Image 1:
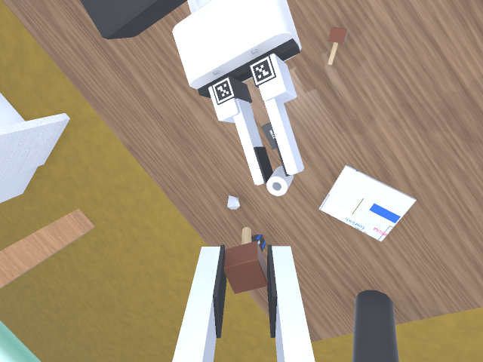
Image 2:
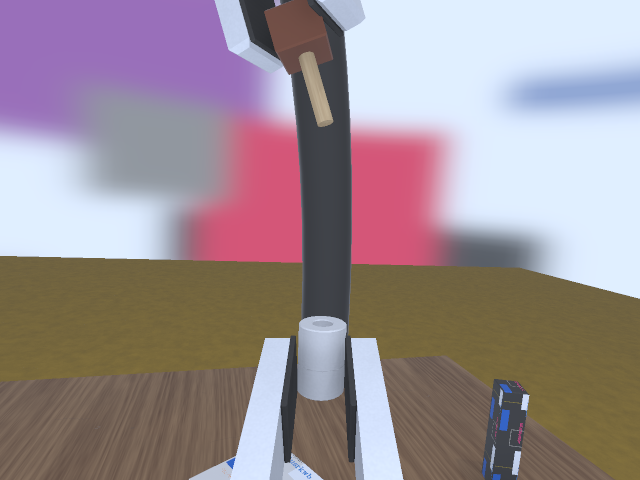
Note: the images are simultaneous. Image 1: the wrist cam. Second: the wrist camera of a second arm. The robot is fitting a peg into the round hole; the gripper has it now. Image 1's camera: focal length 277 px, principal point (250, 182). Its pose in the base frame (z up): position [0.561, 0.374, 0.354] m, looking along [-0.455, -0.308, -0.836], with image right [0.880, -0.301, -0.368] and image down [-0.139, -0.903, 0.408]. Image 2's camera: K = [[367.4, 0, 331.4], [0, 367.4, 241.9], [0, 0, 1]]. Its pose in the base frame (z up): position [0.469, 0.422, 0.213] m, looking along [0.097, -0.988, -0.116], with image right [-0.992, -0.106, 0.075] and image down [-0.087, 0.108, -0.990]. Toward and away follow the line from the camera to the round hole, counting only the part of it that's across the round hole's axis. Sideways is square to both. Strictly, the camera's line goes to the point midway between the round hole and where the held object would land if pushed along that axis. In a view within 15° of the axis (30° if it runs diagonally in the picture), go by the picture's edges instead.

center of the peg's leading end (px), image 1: (246, 231)
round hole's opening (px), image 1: (276, 186)
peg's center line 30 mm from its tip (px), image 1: (246, 268)
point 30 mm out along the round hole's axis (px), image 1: (265, 205)
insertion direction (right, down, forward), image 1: [0.33, -0.41, 0.85]
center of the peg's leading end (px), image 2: (325, 123)
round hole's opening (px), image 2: (322, 323)
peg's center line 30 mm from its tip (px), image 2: (299, 33)
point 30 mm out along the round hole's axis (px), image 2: (326, 236)
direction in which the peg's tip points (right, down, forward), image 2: [0.27, 0.96, -0.02]
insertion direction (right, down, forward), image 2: [-0.04, 0.99, 0.11]
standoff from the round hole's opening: 66.6 mm
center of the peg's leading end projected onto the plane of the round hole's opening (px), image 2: (318, 325)
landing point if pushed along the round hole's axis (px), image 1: (276, 182)
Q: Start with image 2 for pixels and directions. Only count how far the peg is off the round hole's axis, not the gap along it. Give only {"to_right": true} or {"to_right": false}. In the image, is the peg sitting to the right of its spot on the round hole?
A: {"to_right": false}
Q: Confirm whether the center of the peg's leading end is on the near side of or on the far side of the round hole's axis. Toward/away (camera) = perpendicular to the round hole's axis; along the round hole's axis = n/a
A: near side
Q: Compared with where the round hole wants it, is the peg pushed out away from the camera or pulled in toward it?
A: Pulled in
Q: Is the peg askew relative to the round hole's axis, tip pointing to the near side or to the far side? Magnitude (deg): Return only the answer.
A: near side, 8 deg
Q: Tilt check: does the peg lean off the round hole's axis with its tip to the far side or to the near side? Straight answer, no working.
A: near side
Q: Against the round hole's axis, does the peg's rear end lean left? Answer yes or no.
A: yes
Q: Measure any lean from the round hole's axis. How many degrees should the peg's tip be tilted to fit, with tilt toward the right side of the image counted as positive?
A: -18°
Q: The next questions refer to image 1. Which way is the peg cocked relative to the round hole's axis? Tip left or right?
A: left
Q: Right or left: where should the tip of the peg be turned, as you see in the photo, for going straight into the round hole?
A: right
